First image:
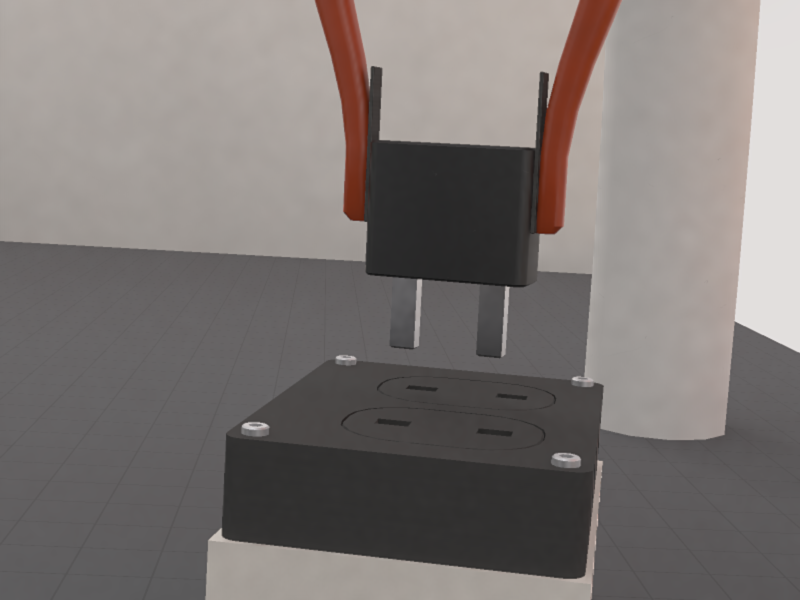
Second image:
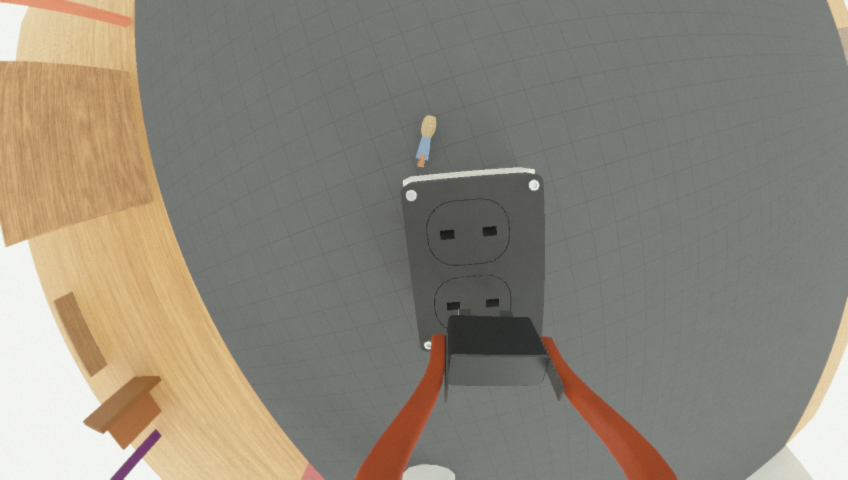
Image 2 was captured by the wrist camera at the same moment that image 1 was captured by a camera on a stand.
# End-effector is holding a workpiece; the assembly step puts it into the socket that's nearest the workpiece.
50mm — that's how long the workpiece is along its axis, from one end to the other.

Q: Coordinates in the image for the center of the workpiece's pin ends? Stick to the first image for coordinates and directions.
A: [446, 352]
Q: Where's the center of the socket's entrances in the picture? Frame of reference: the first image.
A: [466, 392]
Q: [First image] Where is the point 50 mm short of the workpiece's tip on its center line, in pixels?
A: [457, 145]
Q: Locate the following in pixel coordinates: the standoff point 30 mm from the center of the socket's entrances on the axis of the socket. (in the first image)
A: [475, 270]
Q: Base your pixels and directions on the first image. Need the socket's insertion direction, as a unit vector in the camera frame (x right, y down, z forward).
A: [-0.06, 0.99, 0.13]
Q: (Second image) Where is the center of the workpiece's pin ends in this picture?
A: [484, 312]
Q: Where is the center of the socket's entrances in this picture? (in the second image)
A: [473, 304]
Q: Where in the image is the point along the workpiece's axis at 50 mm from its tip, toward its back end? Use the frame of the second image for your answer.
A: [498, 371]
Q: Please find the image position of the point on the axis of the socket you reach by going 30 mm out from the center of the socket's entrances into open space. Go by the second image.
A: [477, 333]
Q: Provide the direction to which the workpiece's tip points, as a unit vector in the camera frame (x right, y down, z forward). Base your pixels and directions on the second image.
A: [0.07, -0.25, 0.97]
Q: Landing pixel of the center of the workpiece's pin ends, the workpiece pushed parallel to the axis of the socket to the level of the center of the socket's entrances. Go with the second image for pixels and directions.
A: [483, 304]
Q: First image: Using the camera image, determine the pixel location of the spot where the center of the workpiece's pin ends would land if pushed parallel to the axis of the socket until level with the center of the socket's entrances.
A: [444, 390]
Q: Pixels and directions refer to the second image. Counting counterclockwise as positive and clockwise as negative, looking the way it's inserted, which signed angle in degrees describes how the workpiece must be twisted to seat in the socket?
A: 8°
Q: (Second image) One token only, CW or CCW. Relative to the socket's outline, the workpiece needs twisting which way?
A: CCW
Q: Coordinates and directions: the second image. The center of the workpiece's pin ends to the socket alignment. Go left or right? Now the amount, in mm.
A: left, 5.5 mm
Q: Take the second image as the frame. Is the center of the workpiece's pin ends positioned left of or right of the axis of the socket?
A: right
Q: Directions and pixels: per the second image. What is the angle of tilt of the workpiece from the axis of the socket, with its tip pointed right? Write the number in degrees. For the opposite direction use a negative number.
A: -1
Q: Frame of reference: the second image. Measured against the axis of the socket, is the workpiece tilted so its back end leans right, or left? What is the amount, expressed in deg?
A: right, 1 degree
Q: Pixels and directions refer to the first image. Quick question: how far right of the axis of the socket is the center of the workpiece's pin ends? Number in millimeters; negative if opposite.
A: -5.5
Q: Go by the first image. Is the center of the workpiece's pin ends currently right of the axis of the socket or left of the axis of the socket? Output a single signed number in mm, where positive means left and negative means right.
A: 5.5
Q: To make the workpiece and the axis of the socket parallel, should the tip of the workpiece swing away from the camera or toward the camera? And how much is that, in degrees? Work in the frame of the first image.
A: 0 degrees
